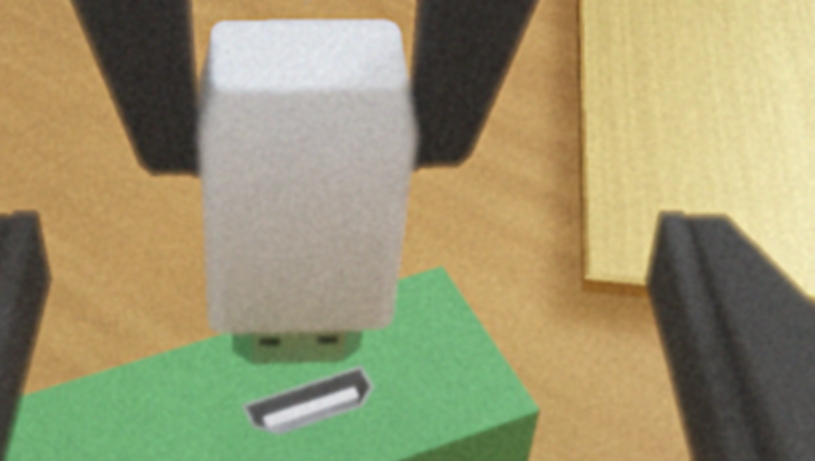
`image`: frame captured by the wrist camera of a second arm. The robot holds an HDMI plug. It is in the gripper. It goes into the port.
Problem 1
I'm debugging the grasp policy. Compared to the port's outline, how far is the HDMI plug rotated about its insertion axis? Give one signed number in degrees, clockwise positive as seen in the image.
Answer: 19.7°
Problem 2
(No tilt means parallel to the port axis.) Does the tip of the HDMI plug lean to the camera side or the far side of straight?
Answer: It leans to the far side, by 2.7°.
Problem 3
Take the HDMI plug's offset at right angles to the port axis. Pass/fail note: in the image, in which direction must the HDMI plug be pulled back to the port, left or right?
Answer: Right
